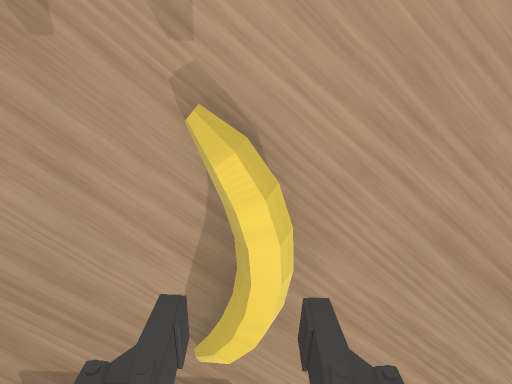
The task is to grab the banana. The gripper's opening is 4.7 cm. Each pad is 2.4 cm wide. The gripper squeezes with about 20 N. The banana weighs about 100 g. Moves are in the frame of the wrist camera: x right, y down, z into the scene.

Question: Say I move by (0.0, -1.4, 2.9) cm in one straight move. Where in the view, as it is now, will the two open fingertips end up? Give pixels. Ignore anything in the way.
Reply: (199, 266) and (291, 268)

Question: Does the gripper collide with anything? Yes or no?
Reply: No
